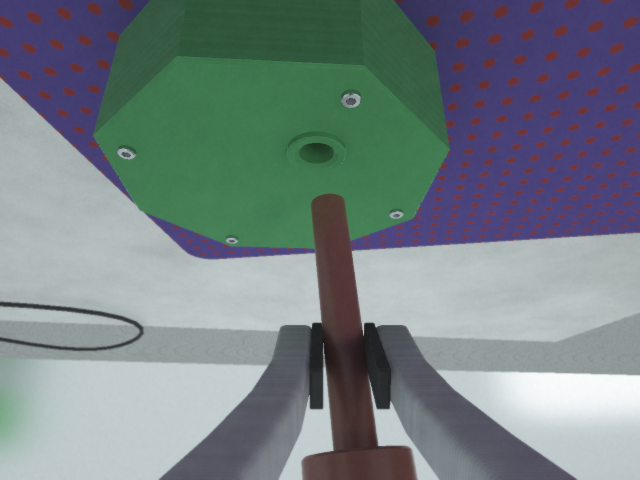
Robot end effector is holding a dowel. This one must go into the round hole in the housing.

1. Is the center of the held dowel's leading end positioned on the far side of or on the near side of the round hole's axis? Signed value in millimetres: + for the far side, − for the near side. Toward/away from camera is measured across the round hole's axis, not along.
4.0
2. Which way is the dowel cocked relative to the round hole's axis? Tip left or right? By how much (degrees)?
Left, 5°
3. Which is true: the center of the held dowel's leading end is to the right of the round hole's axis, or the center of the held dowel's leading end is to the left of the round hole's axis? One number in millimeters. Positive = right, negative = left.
2.7
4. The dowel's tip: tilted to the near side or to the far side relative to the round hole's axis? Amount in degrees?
Far side, 5°
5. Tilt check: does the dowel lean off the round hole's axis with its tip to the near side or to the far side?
Far side
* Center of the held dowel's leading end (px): (327, 203)
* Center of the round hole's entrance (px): (316, 156)
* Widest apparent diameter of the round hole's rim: 36 px
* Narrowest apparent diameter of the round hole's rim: 21 px
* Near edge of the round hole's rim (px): (316, 145)
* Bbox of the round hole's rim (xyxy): [298, 145, 334, 166]
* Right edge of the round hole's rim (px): (334, 156)
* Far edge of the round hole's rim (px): (316, 166)
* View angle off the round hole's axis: 54°
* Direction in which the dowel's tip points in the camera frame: [-0.09, -0.86, 0.50]
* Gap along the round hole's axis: 11.0 mm
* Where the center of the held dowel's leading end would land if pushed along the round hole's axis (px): (327, 165)
